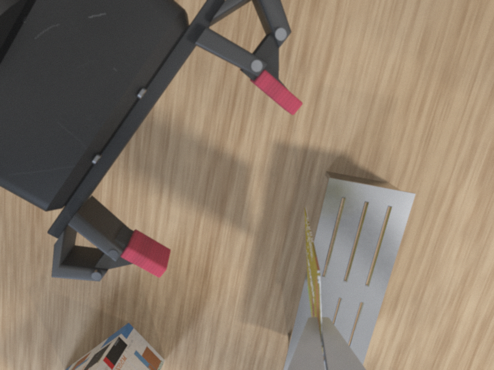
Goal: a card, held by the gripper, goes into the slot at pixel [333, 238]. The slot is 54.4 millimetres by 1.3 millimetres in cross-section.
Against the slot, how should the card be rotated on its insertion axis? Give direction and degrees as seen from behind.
Clockwise 14°
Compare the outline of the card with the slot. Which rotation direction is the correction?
Clockwise
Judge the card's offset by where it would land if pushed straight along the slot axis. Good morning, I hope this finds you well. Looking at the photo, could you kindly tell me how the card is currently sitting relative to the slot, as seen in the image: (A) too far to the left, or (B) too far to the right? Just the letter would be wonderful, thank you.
A
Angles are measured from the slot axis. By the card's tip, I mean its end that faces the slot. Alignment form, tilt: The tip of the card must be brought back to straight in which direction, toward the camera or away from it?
The tip must be brought back 3° toward the camera.
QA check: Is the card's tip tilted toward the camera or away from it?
The tip is tilted 3° away from the camera.
